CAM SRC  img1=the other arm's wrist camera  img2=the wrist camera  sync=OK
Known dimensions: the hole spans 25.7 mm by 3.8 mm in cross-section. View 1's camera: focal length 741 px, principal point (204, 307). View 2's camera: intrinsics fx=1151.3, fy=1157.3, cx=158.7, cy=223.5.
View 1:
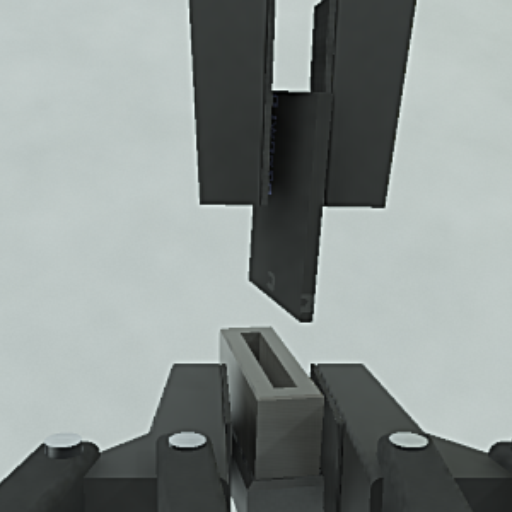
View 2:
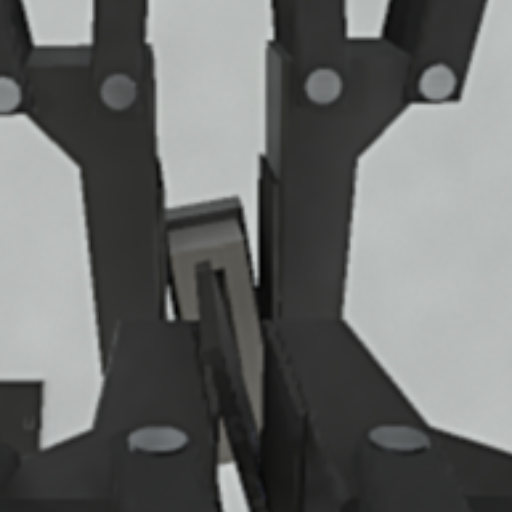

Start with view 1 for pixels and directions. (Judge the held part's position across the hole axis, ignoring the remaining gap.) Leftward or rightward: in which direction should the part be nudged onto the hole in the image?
Leftward
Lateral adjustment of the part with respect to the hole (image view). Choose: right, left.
Left
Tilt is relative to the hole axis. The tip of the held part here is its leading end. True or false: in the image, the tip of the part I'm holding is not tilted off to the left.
False
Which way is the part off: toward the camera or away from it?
Toward the camera, 5 mm.
